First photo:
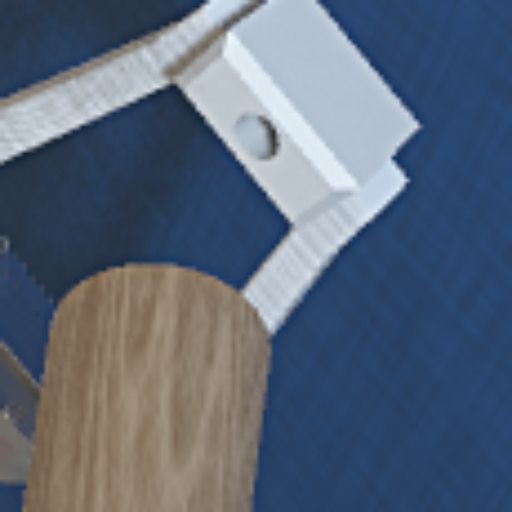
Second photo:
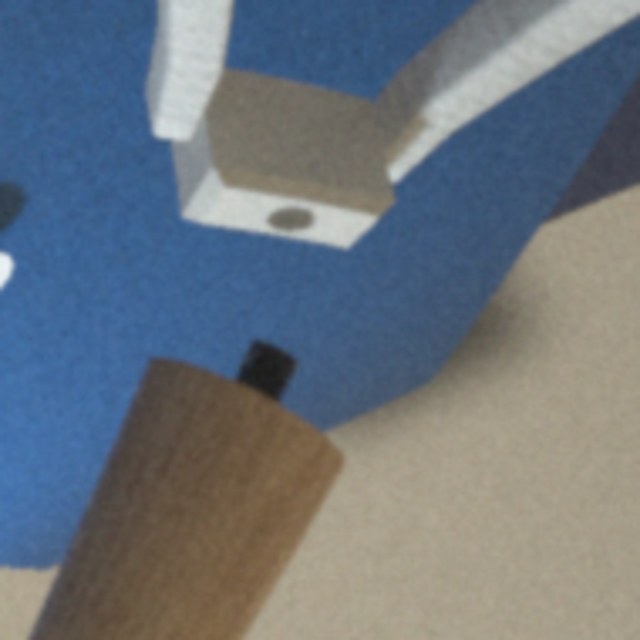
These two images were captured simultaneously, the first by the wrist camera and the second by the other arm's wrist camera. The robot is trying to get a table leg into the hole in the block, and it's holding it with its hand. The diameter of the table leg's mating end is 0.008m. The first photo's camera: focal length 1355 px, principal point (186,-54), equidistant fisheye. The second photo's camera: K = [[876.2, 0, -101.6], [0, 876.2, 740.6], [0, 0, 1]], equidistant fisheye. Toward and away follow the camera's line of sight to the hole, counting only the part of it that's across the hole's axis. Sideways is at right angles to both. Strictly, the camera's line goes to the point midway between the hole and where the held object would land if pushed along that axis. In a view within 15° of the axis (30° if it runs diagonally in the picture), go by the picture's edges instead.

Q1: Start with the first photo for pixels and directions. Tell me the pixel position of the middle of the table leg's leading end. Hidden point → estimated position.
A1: (166,298)
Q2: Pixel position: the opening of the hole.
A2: (256,136)
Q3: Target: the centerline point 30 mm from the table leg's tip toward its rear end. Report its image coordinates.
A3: (145,449)
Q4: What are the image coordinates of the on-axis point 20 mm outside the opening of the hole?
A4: (186,196)
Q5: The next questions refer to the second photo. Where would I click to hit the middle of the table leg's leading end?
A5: (275,352)
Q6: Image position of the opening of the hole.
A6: (291,219)
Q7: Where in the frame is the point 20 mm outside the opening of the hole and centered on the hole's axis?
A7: (307,326)
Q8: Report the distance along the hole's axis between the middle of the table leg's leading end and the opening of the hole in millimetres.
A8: 28.8 mm
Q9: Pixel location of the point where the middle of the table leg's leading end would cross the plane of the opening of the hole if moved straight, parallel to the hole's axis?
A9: (253,185)
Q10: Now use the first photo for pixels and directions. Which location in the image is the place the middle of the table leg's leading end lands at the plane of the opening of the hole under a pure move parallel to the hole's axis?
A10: (267,206)
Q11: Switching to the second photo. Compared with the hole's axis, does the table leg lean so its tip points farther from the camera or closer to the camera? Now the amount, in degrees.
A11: Closer, 4°
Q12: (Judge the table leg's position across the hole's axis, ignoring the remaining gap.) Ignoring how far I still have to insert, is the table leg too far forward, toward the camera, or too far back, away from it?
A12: It's too far forward.
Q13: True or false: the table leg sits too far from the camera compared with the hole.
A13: False
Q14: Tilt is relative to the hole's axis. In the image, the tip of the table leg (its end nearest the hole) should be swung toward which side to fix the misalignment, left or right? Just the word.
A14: left
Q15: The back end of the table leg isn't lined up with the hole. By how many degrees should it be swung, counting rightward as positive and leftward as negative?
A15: +30°
